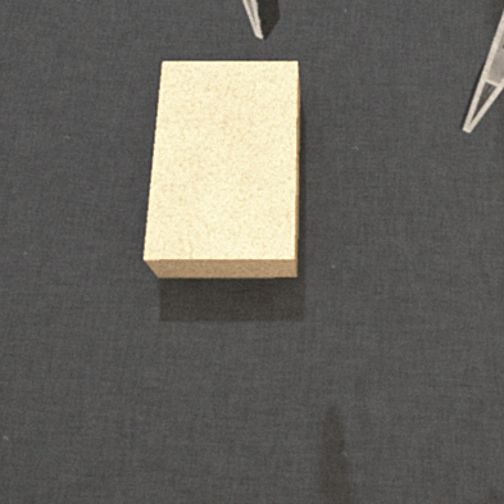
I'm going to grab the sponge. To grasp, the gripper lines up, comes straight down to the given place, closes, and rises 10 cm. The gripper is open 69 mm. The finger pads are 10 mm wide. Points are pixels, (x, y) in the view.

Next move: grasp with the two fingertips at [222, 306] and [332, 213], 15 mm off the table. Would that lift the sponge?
No.
